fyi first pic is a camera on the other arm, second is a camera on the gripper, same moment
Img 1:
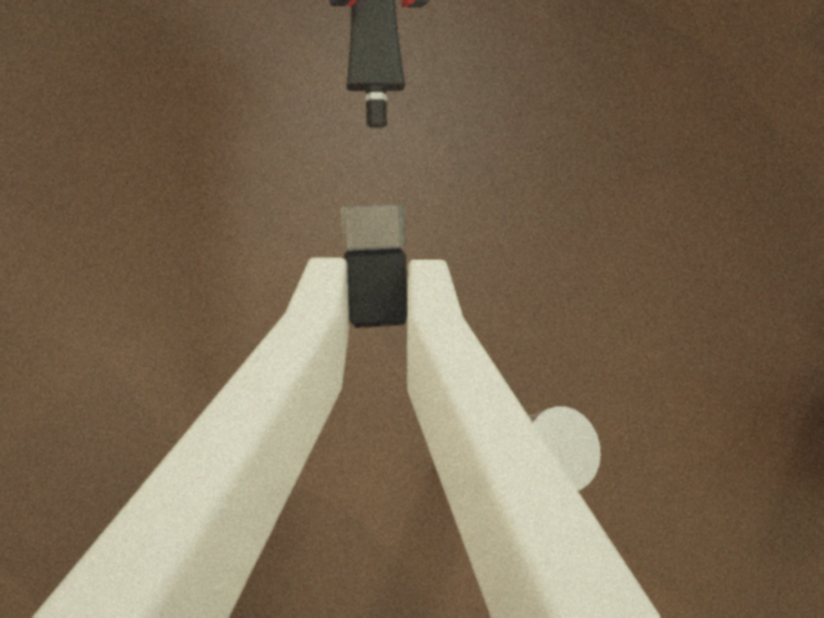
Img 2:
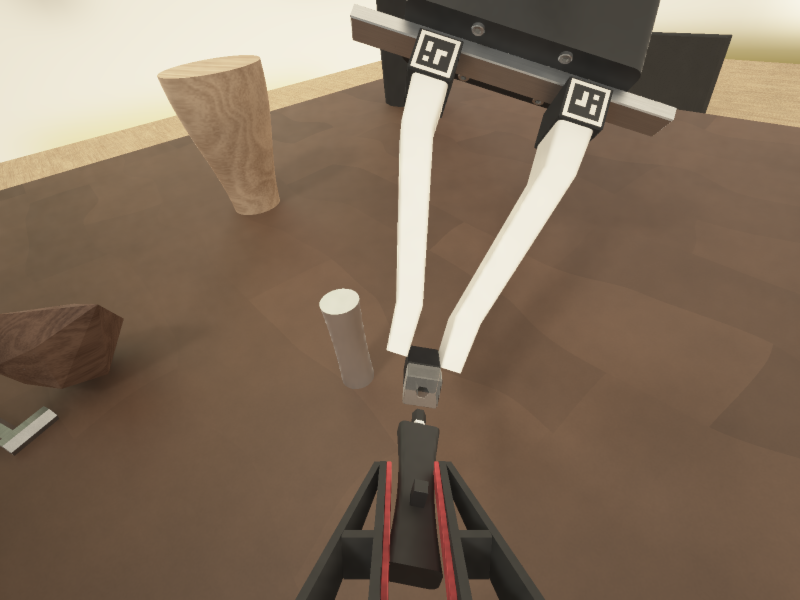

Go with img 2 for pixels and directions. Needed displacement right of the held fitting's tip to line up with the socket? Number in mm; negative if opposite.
1.3

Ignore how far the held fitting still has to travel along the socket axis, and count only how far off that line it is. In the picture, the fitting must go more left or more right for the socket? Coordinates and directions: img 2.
More right

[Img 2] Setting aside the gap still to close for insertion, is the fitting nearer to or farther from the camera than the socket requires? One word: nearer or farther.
nearer

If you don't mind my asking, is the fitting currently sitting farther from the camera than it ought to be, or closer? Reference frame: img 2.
closer

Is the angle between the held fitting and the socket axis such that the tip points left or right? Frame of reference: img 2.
Right

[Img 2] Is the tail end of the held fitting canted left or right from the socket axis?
Left

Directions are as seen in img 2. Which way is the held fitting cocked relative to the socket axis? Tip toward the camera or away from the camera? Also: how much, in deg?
Toward, 5.3 deg
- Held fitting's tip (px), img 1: [376, 126]
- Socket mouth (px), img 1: [371, 205]
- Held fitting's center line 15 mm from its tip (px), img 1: [374, 48]
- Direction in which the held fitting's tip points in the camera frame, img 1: [0.03, 1.00, 0.03]
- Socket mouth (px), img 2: [422, 392]
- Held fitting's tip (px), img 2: [419, 413]
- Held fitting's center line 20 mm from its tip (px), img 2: [416, 467]
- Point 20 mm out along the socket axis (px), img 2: [424, 430]
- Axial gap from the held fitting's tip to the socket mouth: 15.1 mm
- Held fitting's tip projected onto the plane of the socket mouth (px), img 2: [418, 386]
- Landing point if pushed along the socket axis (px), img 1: [380, 204]
